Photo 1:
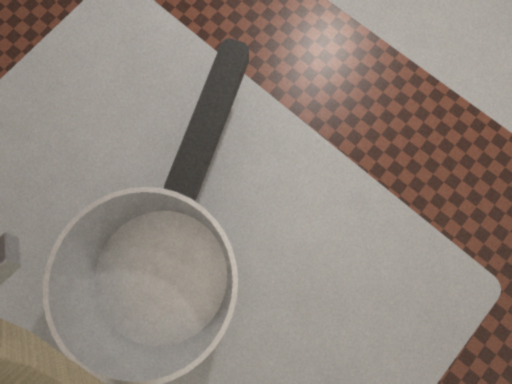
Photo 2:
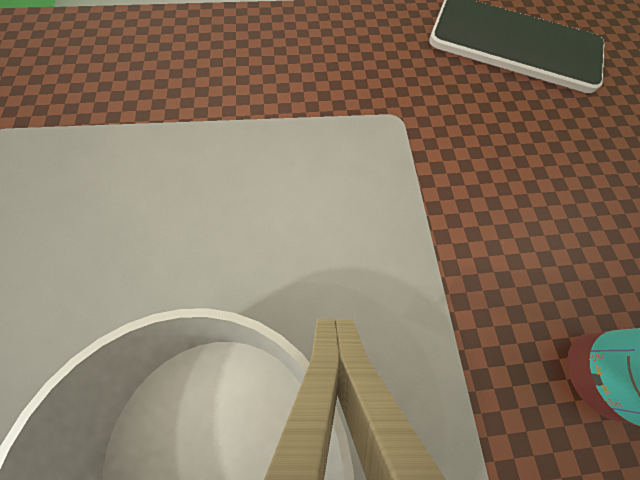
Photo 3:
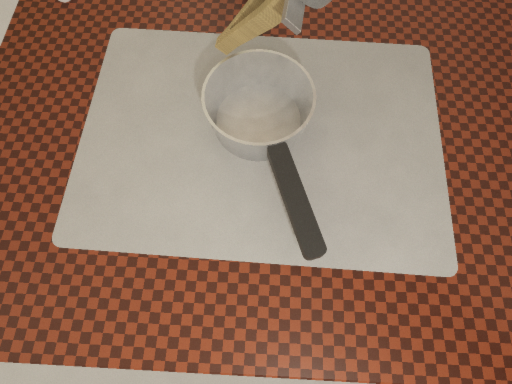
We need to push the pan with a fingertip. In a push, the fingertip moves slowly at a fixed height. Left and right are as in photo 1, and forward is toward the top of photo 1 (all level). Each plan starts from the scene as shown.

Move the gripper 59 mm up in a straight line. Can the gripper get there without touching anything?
Yes.

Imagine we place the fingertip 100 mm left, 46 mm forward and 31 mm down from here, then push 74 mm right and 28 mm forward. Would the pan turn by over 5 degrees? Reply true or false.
false

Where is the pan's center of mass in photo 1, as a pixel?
(159, 266)

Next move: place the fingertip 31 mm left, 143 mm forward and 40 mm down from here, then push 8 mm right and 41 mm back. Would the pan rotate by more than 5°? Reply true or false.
true

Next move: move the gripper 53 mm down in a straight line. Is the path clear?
No.

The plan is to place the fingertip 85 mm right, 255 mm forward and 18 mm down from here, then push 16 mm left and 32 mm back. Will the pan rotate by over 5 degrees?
No.

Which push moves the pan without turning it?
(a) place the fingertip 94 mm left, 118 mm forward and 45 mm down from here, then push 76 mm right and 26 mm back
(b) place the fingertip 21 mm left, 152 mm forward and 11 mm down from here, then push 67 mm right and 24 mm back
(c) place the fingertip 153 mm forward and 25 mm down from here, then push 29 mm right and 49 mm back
(a)

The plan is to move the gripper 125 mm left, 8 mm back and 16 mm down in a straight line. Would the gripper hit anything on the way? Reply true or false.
false

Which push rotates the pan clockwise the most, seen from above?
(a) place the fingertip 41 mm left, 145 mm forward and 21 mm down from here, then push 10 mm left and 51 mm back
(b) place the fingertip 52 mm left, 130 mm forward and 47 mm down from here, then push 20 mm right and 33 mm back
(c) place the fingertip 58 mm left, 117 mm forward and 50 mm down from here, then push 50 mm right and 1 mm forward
(c)
